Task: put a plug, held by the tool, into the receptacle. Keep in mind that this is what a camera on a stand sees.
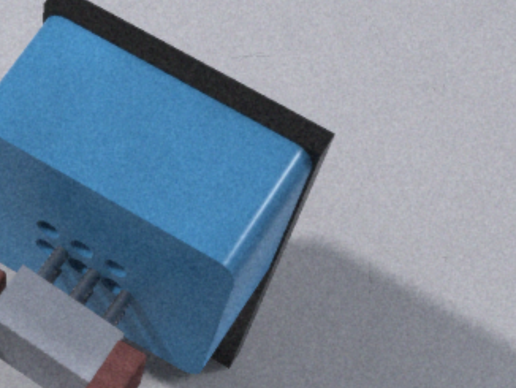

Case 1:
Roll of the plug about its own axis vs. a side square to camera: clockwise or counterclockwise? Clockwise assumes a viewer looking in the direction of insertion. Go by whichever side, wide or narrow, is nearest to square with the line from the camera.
counterclockwise
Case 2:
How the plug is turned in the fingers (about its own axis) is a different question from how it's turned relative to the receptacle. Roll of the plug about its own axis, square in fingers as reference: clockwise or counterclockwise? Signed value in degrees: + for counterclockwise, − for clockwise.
-8
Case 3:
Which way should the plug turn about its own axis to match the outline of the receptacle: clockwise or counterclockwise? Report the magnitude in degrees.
counterclockwise, 7°
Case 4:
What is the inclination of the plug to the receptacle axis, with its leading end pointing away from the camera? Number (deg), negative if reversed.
2
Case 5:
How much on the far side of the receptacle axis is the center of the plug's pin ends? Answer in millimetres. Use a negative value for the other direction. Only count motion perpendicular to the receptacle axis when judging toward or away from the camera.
8.2
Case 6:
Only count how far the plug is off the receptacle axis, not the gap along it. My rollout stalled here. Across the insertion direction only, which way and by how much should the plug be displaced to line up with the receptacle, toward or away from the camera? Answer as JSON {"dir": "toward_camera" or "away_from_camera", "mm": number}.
{"dir": "toward_camera", "mm": 8.2}
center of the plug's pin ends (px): [90, 281]
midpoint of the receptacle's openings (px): [80, 257]
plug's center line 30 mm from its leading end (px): [38, 353]
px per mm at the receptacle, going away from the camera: 1.4
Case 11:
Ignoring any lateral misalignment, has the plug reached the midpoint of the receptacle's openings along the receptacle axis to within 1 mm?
yes
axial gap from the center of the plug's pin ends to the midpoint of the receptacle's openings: 0.7 mm
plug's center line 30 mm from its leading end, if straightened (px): [38, 355]
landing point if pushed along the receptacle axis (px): [92, 279]
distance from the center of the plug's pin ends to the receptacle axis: 10.6 mm
